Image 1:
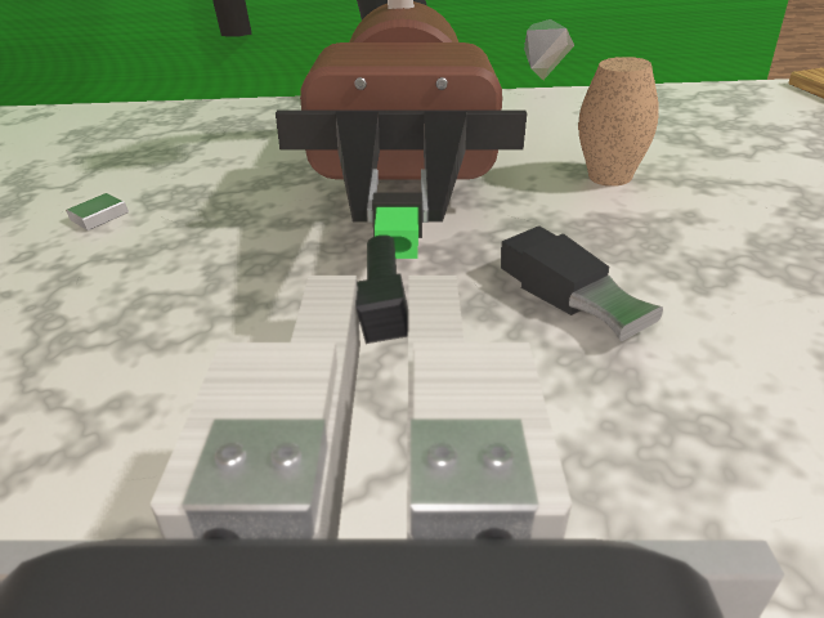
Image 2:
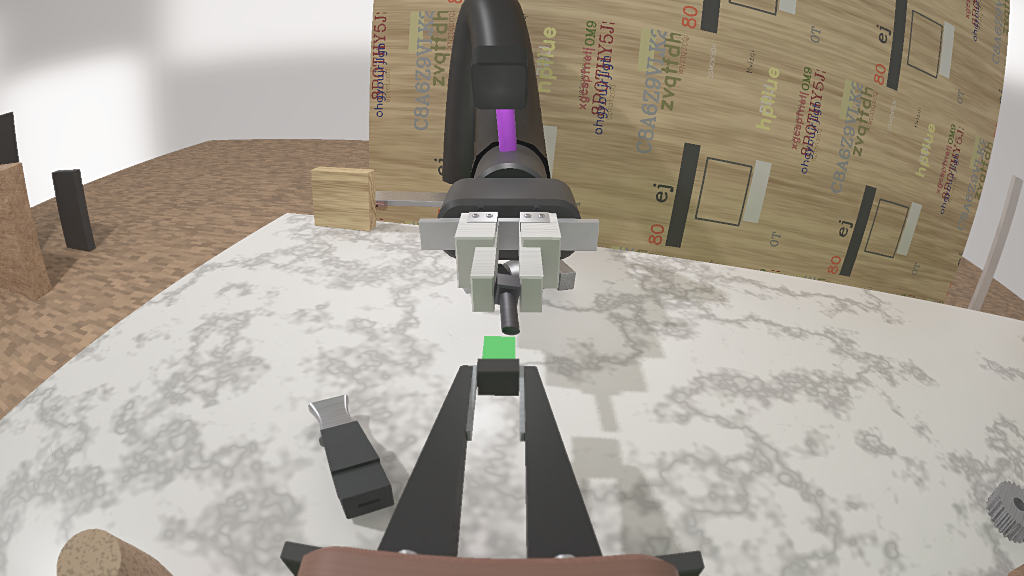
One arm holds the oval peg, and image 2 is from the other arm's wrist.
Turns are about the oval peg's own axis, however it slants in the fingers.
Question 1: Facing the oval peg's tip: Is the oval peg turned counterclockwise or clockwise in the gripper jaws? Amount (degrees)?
9.9 degrees clockwise
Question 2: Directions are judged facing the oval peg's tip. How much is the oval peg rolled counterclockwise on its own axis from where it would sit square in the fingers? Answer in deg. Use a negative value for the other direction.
-9.9
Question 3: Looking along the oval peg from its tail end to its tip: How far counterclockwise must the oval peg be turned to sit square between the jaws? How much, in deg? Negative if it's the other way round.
-9.9
